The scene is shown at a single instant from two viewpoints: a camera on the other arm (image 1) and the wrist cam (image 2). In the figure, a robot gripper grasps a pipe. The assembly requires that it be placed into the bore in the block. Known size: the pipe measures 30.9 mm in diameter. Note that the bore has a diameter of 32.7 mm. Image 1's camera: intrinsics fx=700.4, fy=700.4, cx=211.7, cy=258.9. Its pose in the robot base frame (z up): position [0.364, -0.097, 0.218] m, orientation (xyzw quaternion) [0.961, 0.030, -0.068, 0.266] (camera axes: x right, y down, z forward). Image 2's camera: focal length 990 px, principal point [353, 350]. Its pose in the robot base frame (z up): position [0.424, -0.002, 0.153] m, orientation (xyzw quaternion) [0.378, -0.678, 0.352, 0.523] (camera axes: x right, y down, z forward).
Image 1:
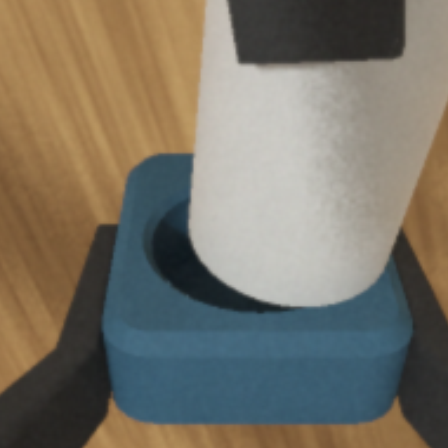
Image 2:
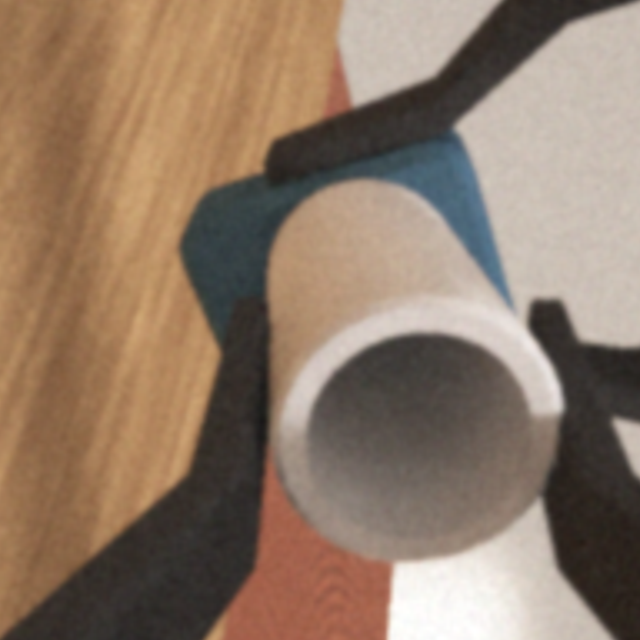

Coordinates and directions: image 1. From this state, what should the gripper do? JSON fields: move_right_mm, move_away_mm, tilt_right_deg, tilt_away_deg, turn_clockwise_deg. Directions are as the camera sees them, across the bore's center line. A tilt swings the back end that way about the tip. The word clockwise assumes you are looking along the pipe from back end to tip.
{"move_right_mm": -5.3, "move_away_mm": 1.1, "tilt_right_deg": -5, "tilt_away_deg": 6, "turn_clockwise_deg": 0}
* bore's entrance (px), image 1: [254, 235]
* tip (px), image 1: [289, 230]
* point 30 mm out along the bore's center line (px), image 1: [263, 53]
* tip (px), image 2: [363, 274]
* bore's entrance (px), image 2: [364, 299]
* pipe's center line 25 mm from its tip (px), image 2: [380, 323]
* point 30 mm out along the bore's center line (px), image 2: [367, 385]
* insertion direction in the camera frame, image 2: [0.00, -0.45, 0.89]
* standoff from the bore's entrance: 2.2 mm
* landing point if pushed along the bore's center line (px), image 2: [363, 269]
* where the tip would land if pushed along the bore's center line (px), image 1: [288, 241]
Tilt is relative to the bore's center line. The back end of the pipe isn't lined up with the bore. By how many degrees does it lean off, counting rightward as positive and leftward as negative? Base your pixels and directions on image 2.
+4.7°
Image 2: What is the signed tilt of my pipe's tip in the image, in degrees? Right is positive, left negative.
-4.7°
